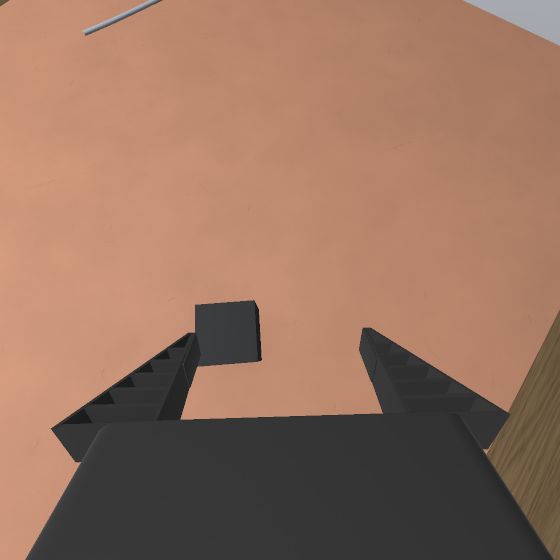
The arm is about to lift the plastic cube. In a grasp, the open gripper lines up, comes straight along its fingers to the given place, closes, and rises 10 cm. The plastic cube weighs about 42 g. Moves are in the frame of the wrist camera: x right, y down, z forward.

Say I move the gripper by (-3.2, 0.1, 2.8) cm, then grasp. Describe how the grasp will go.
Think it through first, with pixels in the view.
Open fingertips: (159, 333) and (293, 329)
Their height above the table: 3.2 cm
Way in: clear.
The fingers overlap it by 1.3 cm from their tips.
Width at the pads: 3.6 cm
Once gripped, the pads press on it head-on.
Weight: about 42 g
Center of mass: (230, 334)
The pads can hold that.
Answer: It's held firmly, and lifts cleanly.

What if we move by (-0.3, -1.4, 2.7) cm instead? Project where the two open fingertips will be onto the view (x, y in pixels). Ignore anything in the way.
(207, 309) and (342, 305)

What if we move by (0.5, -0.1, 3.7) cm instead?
(224, 328) and (351, 324)
